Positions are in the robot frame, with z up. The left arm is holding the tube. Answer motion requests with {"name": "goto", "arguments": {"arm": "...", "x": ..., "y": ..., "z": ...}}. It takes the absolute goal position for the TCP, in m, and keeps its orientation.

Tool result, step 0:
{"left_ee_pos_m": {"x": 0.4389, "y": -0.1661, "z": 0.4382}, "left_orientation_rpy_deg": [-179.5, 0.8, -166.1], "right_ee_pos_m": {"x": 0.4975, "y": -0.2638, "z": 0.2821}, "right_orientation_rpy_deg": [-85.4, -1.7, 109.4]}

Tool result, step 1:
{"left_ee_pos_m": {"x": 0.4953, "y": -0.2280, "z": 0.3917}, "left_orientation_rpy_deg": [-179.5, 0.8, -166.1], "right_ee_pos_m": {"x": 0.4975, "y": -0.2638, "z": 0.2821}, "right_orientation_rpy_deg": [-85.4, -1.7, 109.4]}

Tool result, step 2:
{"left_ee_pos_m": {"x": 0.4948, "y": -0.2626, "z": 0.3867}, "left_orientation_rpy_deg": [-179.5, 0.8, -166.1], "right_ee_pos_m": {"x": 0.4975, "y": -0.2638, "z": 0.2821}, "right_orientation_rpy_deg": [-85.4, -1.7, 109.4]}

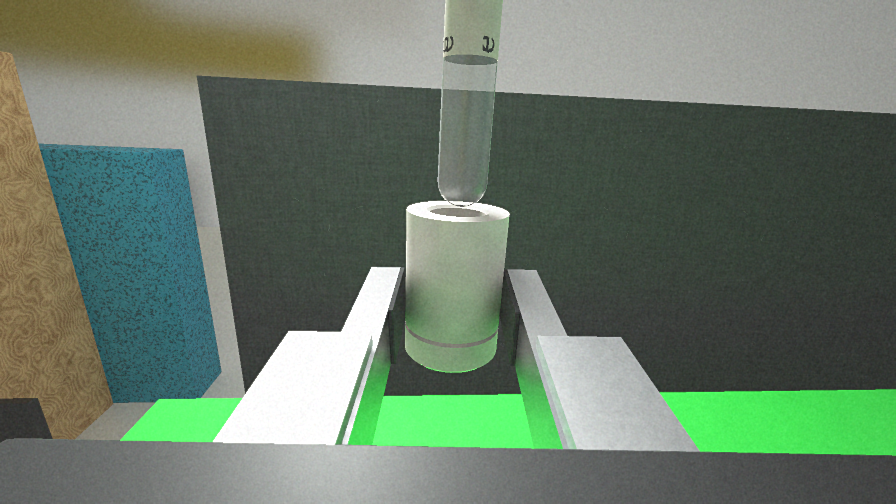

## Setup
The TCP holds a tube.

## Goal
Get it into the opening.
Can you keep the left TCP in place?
{"name": "goto", "arguments": {"arm": "left", "x": 0.4948, "y": -0.2626, "z": 0.3867}}
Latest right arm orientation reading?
[-85.4, -1.7, 109.4]
